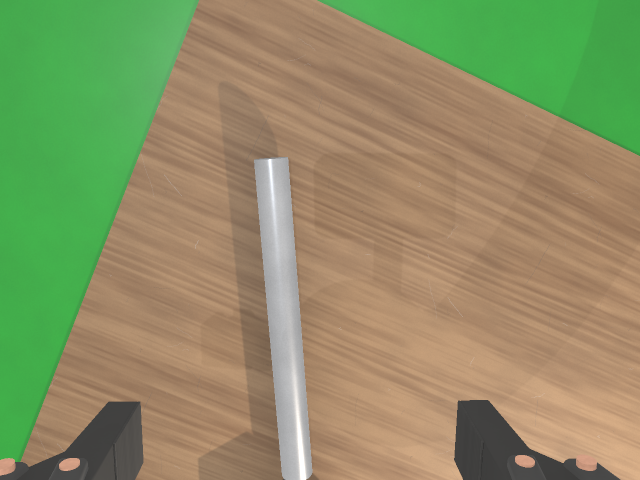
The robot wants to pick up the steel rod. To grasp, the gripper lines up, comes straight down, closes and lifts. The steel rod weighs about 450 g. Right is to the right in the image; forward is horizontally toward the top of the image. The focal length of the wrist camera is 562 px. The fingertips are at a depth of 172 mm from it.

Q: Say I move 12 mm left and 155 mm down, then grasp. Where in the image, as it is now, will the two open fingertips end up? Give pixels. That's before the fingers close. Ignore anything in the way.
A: (195, 291) and (362, 292)

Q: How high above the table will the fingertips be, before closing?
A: 18 mm

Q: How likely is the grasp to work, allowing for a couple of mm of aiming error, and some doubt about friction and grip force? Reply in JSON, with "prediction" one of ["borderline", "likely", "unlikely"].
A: {"prediction": "unlikely"}
